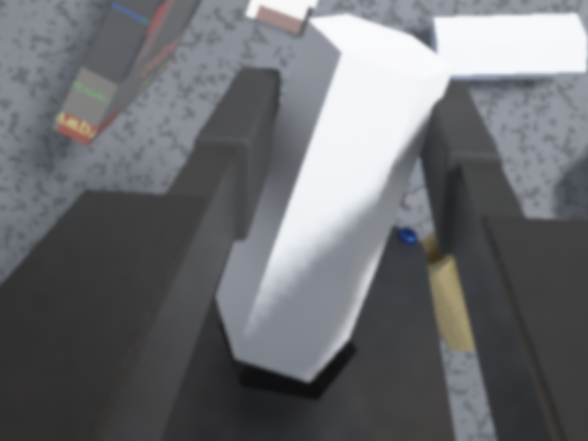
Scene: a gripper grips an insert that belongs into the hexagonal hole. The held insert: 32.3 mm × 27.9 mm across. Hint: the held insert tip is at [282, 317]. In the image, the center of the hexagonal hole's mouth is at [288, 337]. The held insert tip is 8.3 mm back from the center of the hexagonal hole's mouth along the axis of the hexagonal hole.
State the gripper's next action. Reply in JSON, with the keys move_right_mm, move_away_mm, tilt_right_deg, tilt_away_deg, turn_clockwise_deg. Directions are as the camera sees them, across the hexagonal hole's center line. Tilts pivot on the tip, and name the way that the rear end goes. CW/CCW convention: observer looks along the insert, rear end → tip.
{"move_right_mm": 2.4, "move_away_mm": 3.5, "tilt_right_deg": -8, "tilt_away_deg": 0, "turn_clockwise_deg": 0}
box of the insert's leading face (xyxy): [218, 267, 344, 378]
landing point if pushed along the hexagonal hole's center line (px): [276, 348]
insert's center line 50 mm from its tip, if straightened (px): [320, 116]
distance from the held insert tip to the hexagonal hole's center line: 4.3 mm
